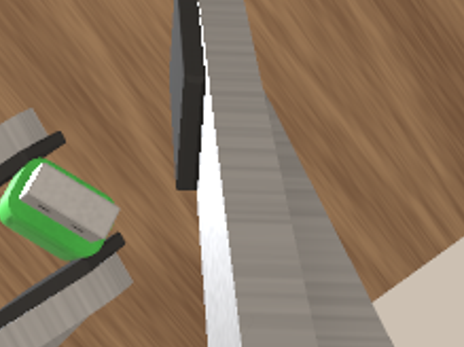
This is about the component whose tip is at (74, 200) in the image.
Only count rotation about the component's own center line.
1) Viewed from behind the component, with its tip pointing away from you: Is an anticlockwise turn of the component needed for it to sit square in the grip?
Yes
